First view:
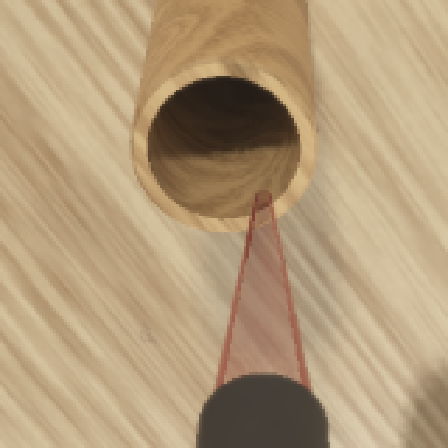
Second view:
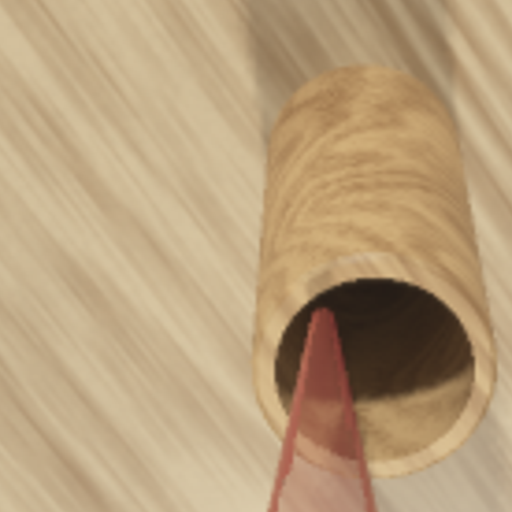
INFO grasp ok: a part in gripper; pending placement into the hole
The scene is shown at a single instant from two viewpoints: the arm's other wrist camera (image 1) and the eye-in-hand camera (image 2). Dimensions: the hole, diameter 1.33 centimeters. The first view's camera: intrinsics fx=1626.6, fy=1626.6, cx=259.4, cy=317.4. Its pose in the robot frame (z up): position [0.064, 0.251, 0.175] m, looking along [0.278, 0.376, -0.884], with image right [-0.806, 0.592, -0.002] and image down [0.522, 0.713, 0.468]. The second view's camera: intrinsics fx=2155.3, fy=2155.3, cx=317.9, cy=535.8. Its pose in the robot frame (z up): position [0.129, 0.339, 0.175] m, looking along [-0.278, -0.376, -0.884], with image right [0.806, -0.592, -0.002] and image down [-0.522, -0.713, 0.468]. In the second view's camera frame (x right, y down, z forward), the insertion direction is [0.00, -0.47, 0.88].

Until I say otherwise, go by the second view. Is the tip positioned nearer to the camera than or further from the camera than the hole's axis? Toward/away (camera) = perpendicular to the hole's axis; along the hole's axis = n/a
Nearer
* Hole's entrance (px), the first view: (223, 149)
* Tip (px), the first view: (263, 198)
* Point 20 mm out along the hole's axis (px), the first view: (217, 248)
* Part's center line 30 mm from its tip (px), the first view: (263, 369)
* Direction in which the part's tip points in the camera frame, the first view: [0.00, -0.47, 0.88]
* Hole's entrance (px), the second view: (374, 371)
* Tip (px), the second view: (322, 319)
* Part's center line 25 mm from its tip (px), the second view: (322, 493)
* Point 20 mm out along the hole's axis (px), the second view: (381, 510)
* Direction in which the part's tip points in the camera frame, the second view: [0.00, -0.47, 0.88]
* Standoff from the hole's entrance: 0.11 cm
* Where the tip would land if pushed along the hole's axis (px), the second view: (322, 313)
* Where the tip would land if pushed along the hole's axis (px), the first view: (263, 193)
